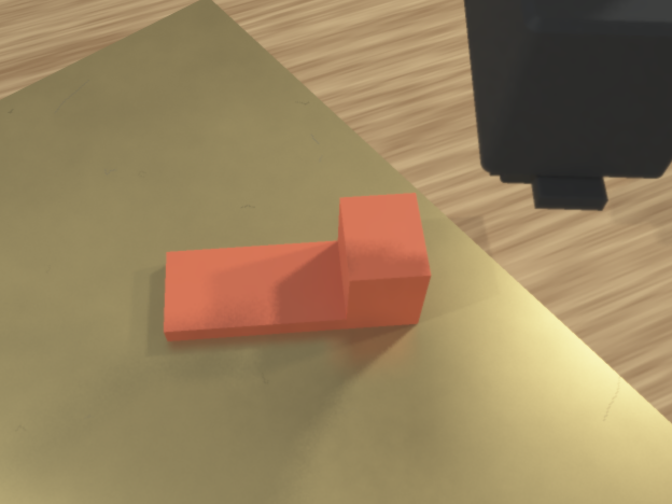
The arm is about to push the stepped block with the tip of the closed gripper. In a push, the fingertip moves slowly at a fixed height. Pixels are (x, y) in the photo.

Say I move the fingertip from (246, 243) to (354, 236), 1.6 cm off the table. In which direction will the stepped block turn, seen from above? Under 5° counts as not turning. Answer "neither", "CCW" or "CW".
CW
